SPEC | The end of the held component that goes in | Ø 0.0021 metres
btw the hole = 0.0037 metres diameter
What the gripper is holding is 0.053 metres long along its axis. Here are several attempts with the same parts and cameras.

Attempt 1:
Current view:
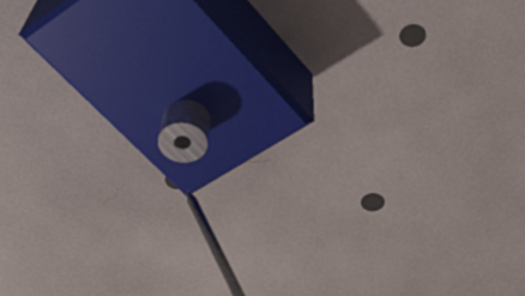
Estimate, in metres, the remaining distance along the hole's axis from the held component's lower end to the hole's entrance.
0.0155 m

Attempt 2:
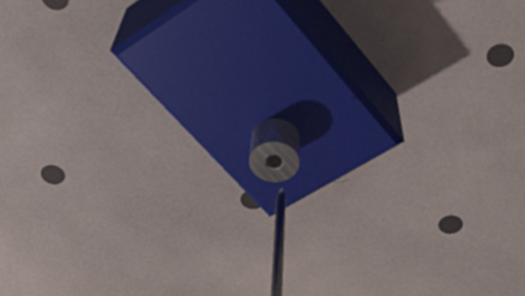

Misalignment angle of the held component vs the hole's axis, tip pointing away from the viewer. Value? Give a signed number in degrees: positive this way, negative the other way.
-1

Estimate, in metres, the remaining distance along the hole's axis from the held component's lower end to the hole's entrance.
0.0091 m

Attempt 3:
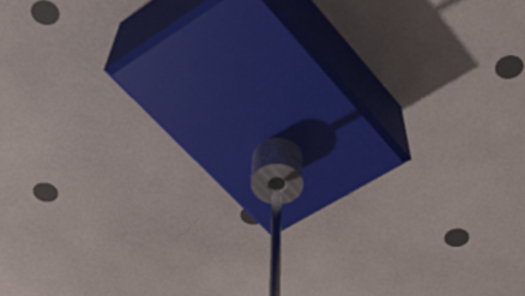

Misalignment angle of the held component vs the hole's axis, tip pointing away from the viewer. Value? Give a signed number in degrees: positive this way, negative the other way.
0

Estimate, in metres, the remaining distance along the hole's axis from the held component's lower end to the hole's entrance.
0.0010 m

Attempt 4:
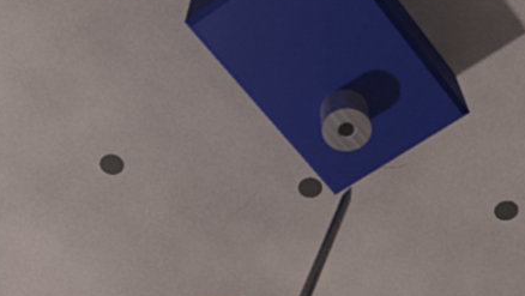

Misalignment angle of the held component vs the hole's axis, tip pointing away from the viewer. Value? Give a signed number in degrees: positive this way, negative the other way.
-8

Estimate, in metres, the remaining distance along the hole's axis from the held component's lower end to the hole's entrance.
0.0178 m

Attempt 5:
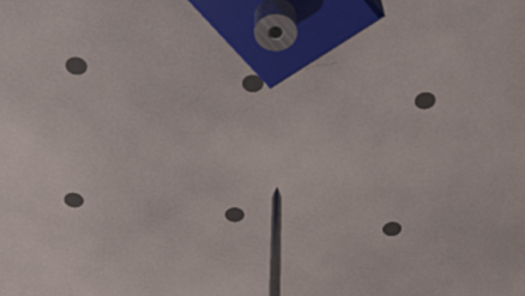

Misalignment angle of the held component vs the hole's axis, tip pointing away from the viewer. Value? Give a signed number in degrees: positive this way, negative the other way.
0

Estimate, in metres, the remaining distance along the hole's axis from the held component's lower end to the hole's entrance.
0.0499 m

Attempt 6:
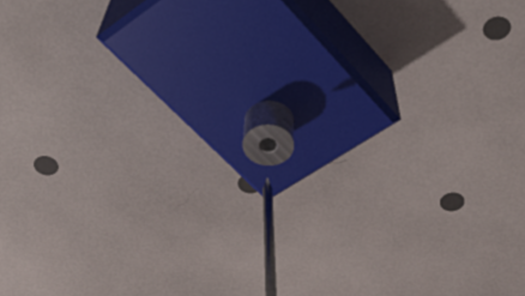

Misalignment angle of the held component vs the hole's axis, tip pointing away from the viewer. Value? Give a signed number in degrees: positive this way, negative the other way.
-5

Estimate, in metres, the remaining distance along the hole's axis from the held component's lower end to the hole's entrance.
0.0079 m

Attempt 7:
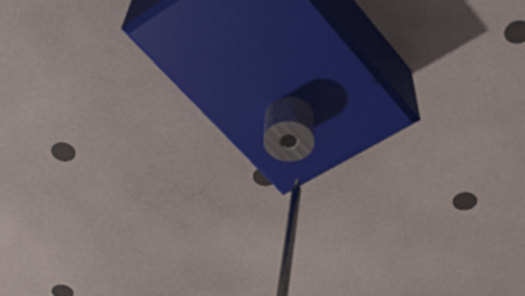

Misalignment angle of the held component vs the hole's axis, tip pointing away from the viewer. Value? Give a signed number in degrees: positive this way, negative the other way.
-5

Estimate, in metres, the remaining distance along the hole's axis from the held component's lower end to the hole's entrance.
0.0096 m
